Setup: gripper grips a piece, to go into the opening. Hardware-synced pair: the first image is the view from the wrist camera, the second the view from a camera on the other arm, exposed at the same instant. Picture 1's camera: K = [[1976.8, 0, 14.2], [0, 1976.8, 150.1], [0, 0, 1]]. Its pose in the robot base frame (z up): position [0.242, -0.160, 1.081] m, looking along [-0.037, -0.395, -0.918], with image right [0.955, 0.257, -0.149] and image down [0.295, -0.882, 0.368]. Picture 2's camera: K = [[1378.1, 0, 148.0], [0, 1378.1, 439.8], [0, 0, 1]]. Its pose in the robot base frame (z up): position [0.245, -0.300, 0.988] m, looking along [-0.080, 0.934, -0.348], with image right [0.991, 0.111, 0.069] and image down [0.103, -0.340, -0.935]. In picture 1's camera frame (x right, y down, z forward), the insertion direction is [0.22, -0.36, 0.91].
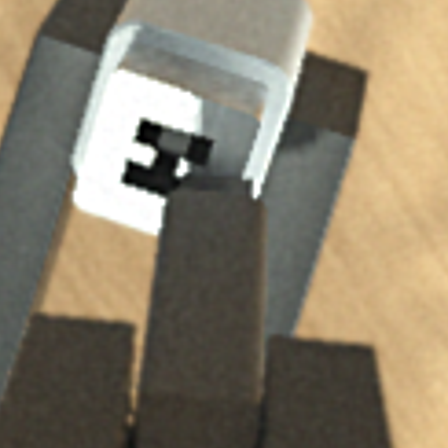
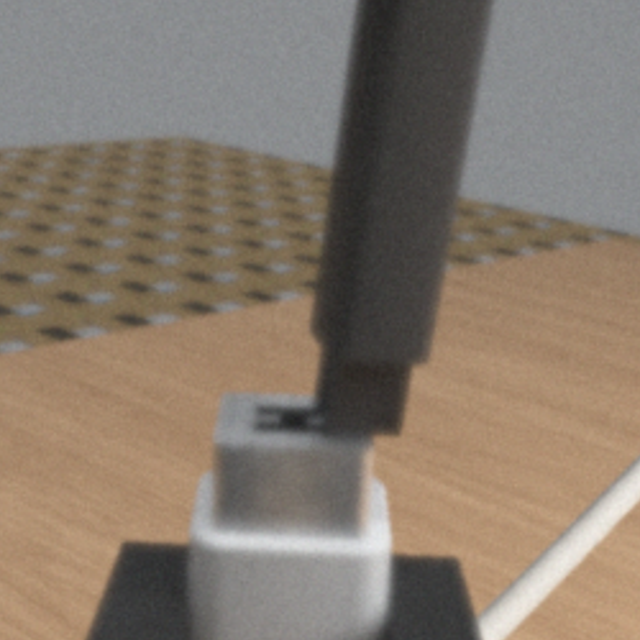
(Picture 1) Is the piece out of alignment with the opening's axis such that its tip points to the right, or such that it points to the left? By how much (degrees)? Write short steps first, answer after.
Tip at [214, 207]
20 mm back along its center line: [202, 351]
If it were straight, that would be at [171, 340]
The difference has a component of 32.8 px to the right
At about 17.33 px/mm, that's 32.8 / 17.33 = 1.9 mm
Its back end leans asin(1.9 / 20) = 5° that way, so its tip points to the left
=> left, 5 degrees
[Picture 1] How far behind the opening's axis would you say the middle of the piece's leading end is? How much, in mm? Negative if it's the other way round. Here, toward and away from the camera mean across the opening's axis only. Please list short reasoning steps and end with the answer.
Picture 1: tip at [214, 207], opening at [165, 162]
Picture 2: tip at [355, 421], opening at [294, 419]
Let g be the gap along the axis, d the offset away from picture 1's camera, and s the offset to the right in picture 1
s ≈ 4.1 mm
In picture 1 it looks 1.6 mm out along the axis: 0.4 g + 0.92 d - 0.04 s = 1.6
In picture 2 it looks 0.0 mm out along the axis: 0.94 g - 0.34 d - 0.01 s = 0.0
Solving: g = 0.6 mm, d = 1.6 mm
=> 1.6
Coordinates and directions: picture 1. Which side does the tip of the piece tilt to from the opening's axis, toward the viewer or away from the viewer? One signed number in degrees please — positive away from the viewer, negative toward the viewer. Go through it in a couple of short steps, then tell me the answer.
Tip at [214, 207]
20 mm back along its center line: [202, 351]
If it were straight, that would be at [171, 340]
The difference has a component of 0.3 px toward the viewer
At about 15.22 px/mm, that's 0.3 / 15.22 = 0.0 mm
Its back end leans asin(0.0 / 20) = 0° that way
=> 0
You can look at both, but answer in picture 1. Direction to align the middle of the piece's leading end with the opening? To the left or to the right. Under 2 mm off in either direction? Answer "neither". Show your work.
Tip at [214, 207], opening at [165, 162]
Gap along the axis ≈ 0.7 mm
Pushed straight in, it lands at [216, 203]
Its miss has a component of 61.2 px to the right
Scale that way ≈ 14.88 px/mm
Offset = 61.2 / 14.88 = 4.1 mm
=> left
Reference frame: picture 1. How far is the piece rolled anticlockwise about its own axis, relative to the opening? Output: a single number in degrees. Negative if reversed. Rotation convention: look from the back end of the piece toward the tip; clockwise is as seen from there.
13
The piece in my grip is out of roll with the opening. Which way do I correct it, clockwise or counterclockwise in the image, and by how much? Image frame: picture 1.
Clockwise, by 13°.
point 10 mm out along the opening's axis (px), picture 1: [142, 220]
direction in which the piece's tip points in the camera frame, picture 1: [0.13, -0.39, 0.91]
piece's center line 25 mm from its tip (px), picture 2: [418, 33]
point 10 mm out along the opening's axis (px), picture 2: [299, 276]
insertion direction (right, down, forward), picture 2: [0.00, 0.93, 0.36]
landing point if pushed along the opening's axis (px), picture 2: [354, 430]
